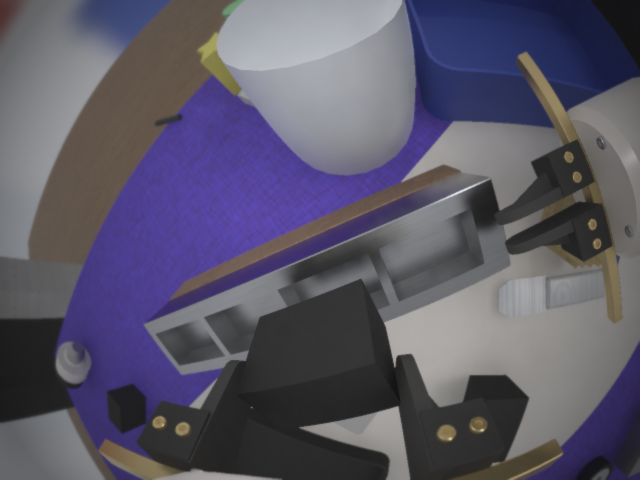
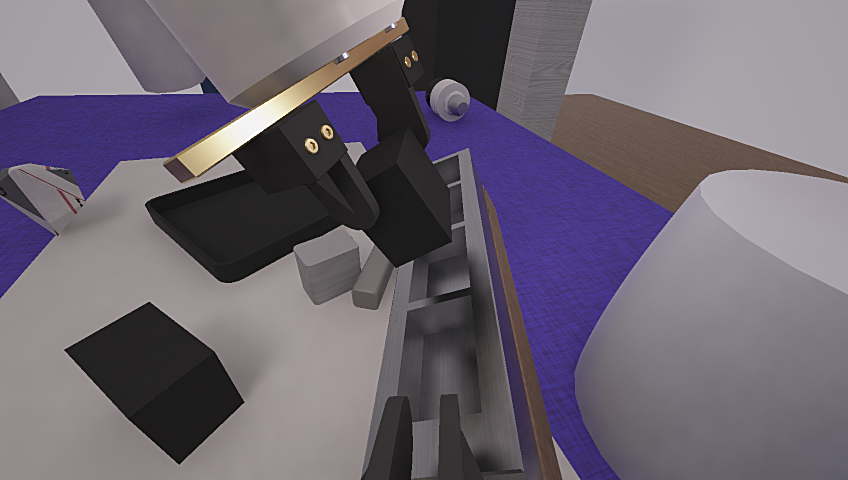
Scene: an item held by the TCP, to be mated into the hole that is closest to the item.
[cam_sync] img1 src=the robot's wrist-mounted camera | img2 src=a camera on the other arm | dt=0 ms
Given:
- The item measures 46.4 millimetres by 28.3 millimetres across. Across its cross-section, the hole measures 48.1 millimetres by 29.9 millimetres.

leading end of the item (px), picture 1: (323, 322)
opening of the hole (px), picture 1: (333, 298)
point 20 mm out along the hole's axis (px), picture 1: (331, 321)
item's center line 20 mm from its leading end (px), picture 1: (321, 359)
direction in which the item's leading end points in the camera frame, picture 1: [0.04, -0.43, 0.90]
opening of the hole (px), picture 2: (439, 260)
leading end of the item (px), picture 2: (425, 225)
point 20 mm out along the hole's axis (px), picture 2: (423, 230)
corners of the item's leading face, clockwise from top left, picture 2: (405, 213), (449, 189), (452, 241), (395, 268)
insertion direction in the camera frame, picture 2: [0.40, 0.75, 0.53]
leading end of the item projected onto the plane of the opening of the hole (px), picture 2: (440, 256)
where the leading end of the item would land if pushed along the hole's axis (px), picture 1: (326, 299)
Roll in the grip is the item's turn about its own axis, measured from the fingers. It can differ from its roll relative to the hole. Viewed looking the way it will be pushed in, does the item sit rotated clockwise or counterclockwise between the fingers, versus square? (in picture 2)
counterclockwise
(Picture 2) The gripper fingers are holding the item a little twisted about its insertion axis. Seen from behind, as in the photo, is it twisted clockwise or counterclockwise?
Counterclockwise
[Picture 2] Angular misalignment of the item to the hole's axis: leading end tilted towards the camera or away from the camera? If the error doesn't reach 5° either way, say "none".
none
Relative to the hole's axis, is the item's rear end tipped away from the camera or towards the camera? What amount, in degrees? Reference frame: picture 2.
2.9° away
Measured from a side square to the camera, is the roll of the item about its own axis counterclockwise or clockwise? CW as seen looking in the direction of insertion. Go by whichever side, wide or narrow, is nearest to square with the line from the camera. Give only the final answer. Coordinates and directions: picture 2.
clockwise
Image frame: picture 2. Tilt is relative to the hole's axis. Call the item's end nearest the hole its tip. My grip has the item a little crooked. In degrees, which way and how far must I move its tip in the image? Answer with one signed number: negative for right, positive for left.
8.5°
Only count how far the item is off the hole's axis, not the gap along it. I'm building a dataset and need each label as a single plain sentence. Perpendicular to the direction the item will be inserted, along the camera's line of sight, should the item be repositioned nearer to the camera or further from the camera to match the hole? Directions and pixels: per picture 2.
It should be repositioned nearer to the camera.
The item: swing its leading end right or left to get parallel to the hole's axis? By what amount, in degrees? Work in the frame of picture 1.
4.6° right
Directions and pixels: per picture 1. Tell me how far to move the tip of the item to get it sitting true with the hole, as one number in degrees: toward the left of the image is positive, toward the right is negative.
-4.6°
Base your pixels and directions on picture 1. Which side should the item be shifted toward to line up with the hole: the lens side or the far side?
the lens side
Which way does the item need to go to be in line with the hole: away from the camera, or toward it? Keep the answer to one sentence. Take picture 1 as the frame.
It needs to go toward the camera.
